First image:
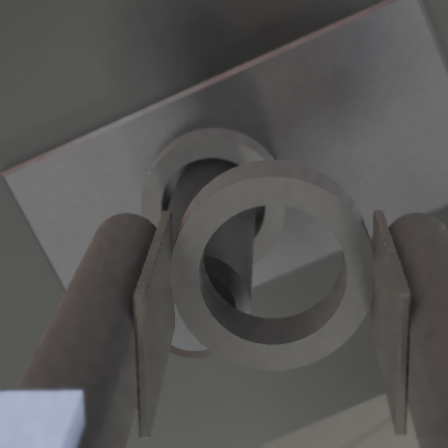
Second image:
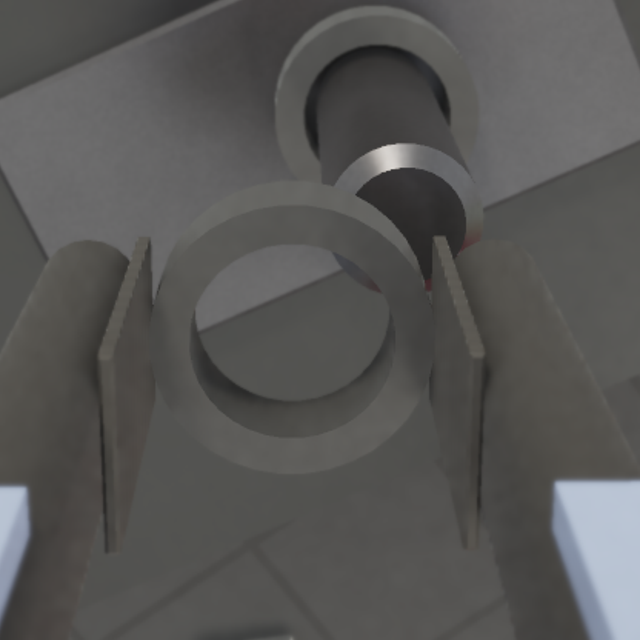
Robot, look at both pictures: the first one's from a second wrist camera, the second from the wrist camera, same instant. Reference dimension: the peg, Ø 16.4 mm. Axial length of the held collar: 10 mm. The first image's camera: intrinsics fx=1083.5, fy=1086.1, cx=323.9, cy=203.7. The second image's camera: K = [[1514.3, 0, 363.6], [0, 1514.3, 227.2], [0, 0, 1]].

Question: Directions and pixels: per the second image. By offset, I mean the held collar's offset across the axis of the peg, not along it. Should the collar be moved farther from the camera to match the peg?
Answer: No

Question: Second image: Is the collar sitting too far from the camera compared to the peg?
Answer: Yes

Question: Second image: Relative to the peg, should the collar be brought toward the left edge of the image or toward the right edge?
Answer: It should be brought toward the right edge.
